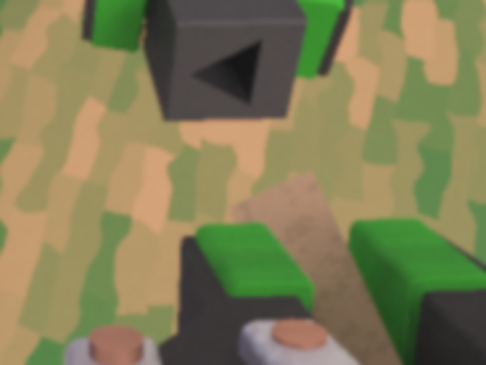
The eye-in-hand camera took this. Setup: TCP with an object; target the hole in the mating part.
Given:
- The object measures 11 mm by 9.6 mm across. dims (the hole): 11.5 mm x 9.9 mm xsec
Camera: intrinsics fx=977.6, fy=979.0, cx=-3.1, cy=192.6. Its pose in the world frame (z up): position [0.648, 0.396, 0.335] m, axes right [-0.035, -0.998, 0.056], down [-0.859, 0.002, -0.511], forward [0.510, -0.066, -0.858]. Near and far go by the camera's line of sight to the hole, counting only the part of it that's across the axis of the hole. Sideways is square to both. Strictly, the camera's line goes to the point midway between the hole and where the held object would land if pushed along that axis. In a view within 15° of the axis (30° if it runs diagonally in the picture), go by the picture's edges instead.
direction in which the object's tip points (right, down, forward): [-0.03, -0.63, 0.78]
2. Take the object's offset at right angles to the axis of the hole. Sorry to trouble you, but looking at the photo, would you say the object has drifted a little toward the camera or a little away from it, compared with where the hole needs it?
away
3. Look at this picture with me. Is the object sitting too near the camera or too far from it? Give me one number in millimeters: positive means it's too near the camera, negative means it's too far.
-2.0 mm
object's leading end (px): (279, 205)
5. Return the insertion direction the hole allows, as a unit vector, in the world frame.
[0.94, -0.02, -0.35]
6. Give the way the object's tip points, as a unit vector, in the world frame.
[0.94, -0.02, -0.35]
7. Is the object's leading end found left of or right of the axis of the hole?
left
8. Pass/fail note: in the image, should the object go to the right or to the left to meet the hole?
To the right
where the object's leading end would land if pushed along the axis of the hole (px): (232, 86)
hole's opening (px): (233, 73)
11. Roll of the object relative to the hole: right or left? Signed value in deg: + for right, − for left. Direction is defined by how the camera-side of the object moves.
-1
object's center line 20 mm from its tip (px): (325, 319)
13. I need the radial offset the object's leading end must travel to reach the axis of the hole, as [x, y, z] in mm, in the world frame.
[0.8, 0.1, 2.0]
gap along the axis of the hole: 27.8 mm
